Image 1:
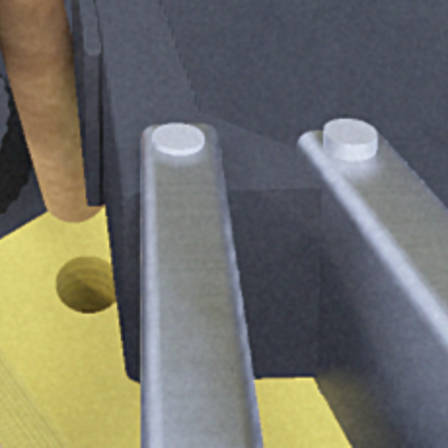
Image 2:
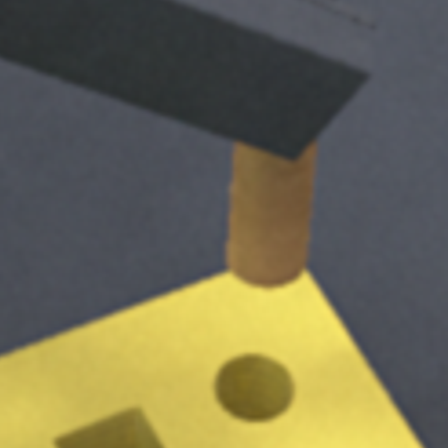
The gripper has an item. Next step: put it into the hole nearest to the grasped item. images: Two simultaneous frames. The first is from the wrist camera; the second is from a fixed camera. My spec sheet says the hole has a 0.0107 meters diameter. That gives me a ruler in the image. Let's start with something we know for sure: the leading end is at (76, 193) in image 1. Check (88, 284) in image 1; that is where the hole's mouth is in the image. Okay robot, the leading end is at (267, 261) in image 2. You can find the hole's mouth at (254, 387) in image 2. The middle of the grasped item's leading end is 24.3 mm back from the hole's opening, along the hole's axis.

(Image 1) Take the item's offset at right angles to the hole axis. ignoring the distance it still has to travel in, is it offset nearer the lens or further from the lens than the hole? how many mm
nearer the lens, 2 mm
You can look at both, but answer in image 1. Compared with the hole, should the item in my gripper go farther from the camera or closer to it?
It should go farther from the camera.
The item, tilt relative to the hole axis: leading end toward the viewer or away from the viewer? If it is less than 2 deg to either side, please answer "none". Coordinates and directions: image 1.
Away
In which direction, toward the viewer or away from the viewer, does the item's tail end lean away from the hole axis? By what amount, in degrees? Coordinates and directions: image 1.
Toward, 6 deg
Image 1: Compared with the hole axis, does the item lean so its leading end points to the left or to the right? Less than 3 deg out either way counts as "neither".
Right
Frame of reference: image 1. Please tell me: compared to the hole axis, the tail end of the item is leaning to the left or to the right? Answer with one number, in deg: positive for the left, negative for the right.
9
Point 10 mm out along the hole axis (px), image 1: (88, 243)
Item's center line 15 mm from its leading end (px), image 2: (273, 170)
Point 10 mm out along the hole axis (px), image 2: (265, 343)
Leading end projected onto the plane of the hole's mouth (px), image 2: (240, 372)
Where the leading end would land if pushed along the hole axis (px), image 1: (75, 295)
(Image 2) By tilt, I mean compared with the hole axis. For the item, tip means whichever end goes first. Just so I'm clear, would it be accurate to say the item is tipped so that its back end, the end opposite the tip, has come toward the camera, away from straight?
No
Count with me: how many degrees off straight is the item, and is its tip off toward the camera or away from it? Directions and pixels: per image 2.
8 degrees, toward the camera.
